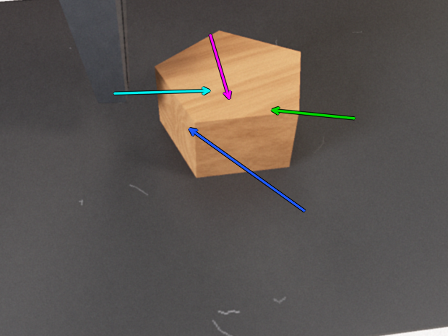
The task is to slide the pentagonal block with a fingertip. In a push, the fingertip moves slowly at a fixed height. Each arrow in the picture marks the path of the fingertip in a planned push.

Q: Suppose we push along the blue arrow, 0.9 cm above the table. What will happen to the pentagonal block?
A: It slides, and turns clockwise by about 30° (seen from above).
